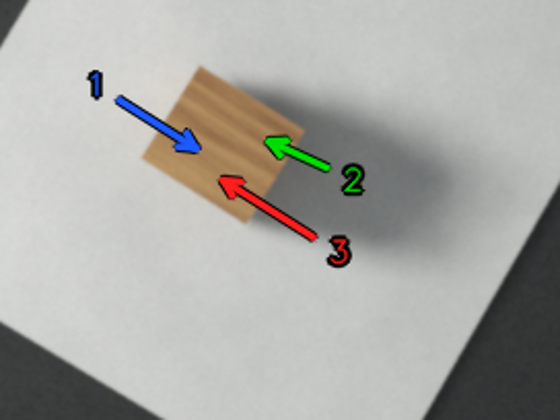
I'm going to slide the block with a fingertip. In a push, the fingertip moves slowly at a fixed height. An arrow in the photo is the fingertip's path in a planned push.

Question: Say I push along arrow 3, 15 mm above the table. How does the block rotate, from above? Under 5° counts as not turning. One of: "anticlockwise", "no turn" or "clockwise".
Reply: clockwise
